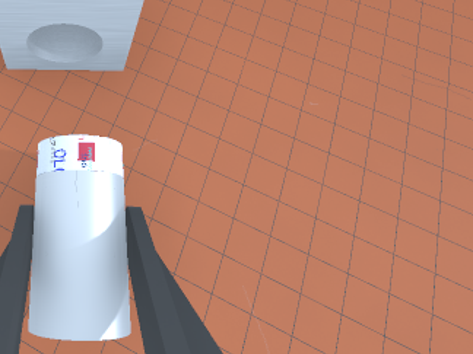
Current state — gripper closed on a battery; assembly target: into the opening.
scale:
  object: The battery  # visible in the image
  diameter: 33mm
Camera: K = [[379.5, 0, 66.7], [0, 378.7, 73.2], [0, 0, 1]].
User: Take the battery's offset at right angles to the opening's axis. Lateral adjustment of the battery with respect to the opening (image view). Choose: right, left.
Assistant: Left
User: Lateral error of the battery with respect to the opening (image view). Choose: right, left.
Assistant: Right
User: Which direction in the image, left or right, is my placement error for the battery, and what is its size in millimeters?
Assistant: Right, 6.9 mm
